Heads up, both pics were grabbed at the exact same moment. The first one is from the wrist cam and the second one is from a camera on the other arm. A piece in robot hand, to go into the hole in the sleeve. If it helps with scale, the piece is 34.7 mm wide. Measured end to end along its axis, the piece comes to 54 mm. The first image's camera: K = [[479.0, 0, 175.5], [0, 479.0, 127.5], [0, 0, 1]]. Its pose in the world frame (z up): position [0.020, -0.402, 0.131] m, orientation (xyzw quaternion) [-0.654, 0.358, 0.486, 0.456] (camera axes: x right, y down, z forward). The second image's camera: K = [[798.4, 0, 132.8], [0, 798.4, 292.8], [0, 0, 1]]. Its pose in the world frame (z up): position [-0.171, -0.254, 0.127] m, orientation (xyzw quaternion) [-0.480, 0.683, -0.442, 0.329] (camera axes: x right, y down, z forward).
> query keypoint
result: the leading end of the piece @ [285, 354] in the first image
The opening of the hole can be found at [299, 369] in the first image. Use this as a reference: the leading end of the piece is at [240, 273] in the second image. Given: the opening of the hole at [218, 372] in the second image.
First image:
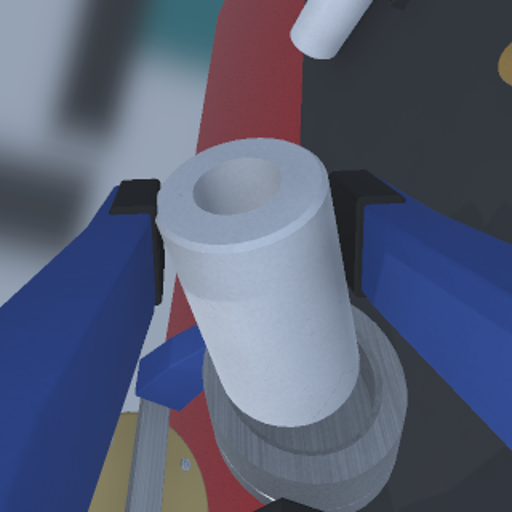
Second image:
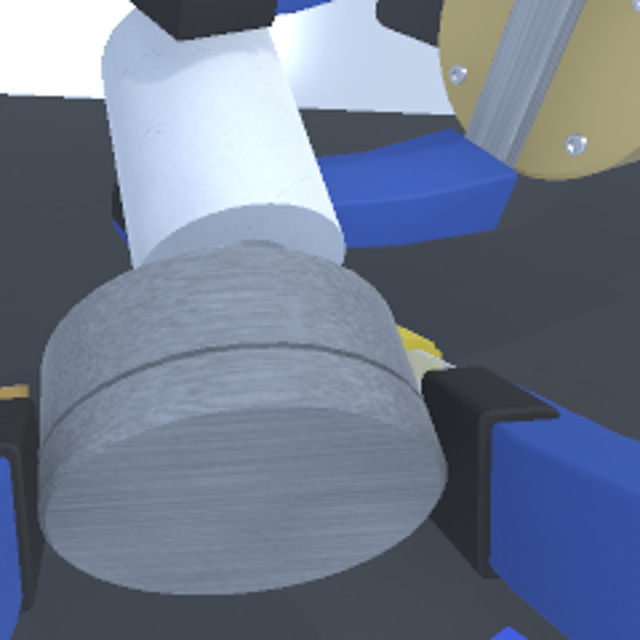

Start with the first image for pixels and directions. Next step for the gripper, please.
Tilt the piece's back end 8° right and 3° closer to the camera, pivoting on its tip. Move the piece 3.4 mm right and 5.9 mm farther from the camera. Then push it straight in.
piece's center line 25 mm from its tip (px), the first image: [265, 285]
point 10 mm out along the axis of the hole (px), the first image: [298, 348]
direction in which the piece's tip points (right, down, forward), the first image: [0.29, 0.84, 0.47]
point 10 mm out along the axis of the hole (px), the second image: [210, 322]
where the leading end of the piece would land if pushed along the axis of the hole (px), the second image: [257, 354]
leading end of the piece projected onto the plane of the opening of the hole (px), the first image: [287, 389]

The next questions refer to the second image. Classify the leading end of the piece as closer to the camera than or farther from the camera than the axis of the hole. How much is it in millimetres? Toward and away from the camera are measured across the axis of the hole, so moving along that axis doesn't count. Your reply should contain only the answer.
2.9 mm closer
